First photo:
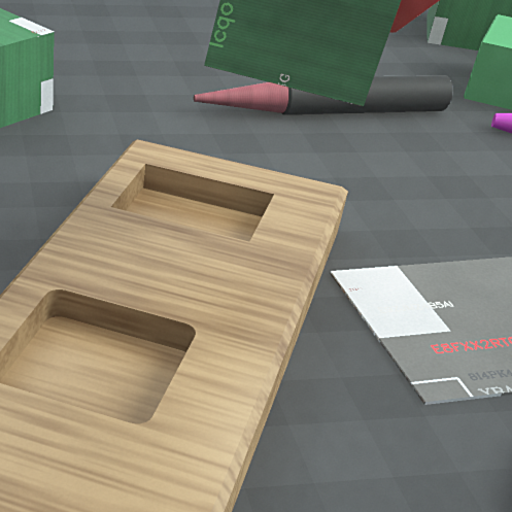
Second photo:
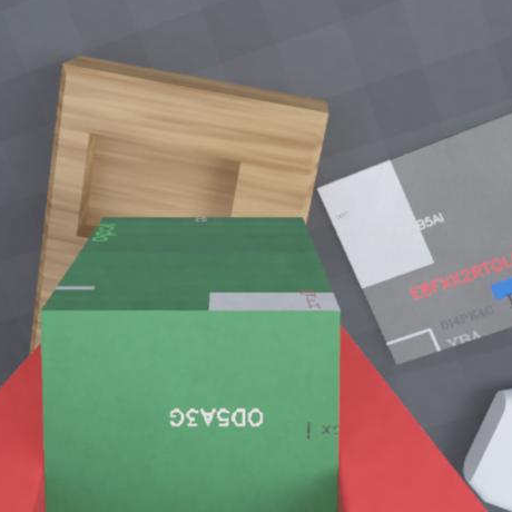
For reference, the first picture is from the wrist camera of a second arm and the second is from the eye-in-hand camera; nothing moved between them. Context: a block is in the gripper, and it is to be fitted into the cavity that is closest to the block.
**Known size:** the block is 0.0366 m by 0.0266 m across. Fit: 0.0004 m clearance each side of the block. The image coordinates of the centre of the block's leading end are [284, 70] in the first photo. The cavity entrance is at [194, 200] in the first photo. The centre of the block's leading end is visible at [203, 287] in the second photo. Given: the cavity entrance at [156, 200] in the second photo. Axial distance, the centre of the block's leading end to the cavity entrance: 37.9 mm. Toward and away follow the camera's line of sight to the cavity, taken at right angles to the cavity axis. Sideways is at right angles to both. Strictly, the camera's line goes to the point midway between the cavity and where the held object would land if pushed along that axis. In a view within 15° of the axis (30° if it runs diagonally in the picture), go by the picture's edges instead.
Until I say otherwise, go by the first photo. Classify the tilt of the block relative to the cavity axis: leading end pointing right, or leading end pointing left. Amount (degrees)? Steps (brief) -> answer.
Leading end at [284, 70]
10 mm back along its center line: [297, 27]
If it were straight, that would be at [293, 27]
The difference has a component of 4.9 px right
At about 4.42 px/mm, that's 4.9 / 4.42 = 1.1 mm
Its rear end leans asin(1.1 / 10) = 6° that way, so its leading end points left
Answer: Left, 6°

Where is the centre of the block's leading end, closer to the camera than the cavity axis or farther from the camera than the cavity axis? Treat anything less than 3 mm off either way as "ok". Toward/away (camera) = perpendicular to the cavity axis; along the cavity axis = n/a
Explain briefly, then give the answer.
The first photo: leading end at [284, 70], cavity at [194, 200]
The second photo: leading end at [203, 287], cavity at [156, 200]
Let g be the gap along the axis, d the offset away from the first photo's camera, and s the offset to the right in the first photo
s ≈ 17.0 mm
In the first photo it looks 32.0 mm out along the axis: 0.88 g + 0.48 d - 0.02 s = 32.0
In the second photo it looks 9.3 mm out along the axis: 0.42 g - 0.78 d - 0.48 s = 9.3
Solving: g = 37.8 mm, d = -2.0 mm
Answer: ok

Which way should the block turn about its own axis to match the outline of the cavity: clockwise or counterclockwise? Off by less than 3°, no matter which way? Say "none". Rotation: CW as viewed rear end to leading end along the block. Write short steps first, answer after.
Across its leading end, its midline runs from [209, 51] to [360, 90]
Matched to the cavity, that would run from [211, 48] to [360, 93]
So it's rolled about 10° counterclockwise
Answer: Clockwise

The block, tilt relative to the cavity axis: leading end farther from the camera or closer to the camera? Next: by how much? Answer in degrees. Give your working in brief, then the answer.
Leading end at [284, 70]
10 mm back along its center line: [297, 27]
If it were straight, that would be at [293, 27]
The difference has a component of 1.6 px farther from the camera
At about 1.46 px/mm, that's 1.6 / 1.46 = 1.1 mm
Its rear end leans asin(1.1 / 10) = 6° that way, so its leading end points closer to the camera
Answer: Closer, 6°

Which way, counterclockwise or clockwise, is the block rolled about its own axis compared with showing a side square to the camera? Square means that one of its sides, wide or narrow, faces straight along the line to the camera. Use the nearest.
Counterclockwise

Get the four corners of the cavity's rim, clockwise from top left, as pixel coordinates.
[145, 163], [274, 194], [249, 241], [110, 207]

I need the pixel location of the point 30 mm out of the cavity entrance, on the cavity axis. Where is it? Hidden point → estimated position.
[209, 90]

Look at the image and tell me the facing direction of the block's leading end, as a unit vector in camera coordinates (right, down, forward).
[-0.20, 0.79, 0.57]

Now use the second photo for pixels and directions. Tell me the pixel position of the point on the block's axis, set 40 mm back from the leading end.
[191, 413]

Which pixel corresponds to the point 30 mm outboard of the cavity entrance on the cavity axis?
[123, 255]

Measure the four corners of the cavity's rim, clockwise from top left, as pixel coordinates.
[89, 132], [240, 161], [222, 266], [76, 236]

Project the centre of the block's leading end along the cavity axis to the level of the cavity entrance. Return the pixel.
[226, 209]

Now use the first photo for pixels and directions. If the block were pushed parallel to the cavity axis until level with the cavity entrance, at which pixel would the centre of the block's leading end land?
[257, 213]
